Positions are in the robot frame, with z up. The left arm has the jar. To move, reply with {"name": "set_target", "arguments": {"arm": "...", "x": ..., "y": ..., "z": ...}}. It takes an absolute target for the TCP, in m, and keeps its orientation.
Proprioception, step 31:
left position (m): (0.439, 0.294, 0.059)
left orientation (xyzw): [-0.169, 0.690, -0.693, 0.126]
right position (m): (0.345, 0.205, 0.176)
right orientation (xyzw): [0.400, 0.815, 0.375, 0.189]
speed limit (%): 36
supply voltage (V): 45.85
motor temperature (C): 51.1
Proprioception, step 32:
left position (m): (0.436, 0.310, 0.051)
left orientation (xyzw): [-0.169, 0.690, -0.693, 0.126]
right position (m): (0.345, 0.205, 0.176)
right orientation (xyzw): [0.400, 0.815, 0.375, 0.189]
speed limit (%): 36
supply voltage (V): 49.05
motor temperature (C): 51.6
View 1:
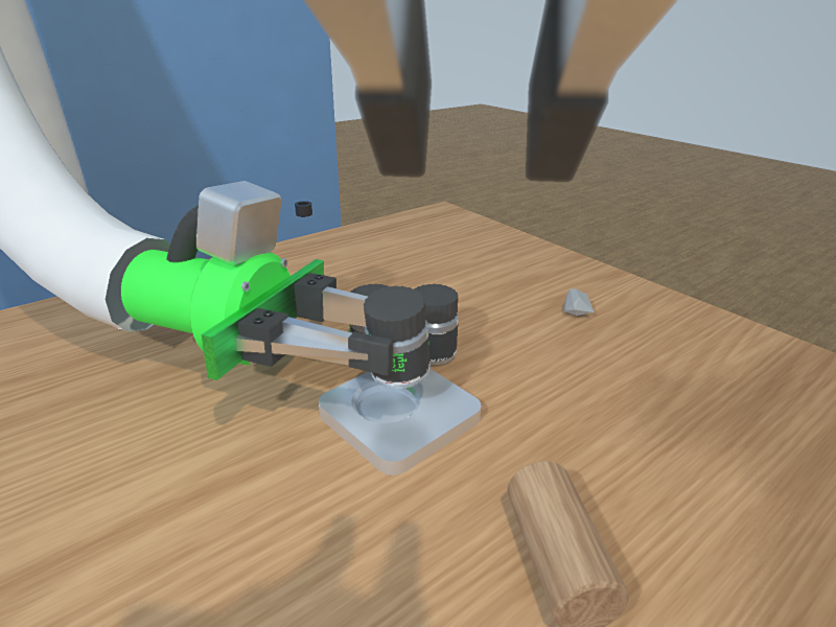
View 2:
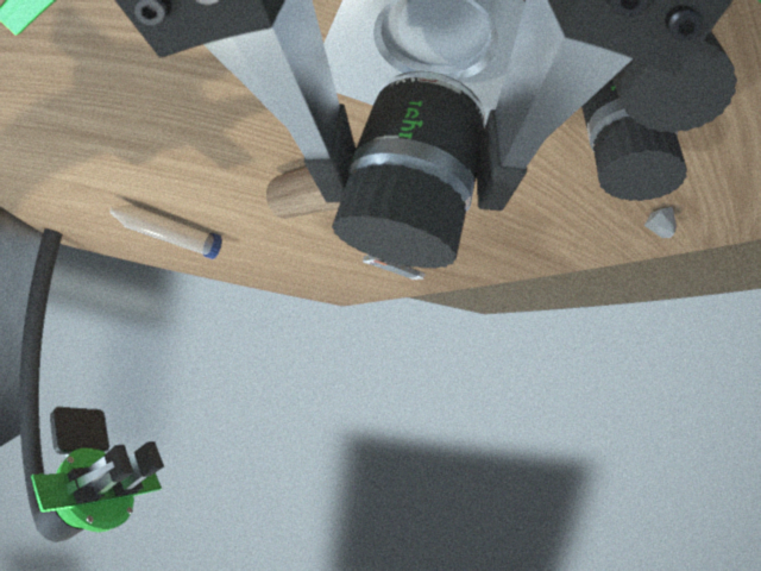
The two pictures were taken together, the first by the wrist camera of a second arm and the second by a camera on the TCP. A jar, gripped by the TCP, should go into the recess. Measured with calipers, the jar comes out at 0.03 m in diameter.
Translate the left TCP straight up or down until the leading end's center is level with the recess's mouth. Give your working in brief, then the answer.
Now at (0.436, 0.310, 0.051)
Move by (0.000, 0.000, -0.021)
x: 0.436 + 0.000 = 0.436
y: 0.310 + 0.000 = 0.310
z: 0.051 - 0.021 = 0.030
Answer: {"name": "set_target", "arguments": {"arm": "left", "x": 0.436, "y": 0.310, "z": 0.030}}
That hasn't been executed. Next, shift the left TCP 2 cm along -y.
{"name": "set_target", "arguments": {"arm": "left", "x": 0.436, "y": 0.290, "z": 0.051}}
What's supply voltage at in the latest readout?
49.05 V
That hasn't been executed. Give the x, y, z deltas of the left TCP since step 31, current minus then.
(-0.003, 0.016, -0.008)
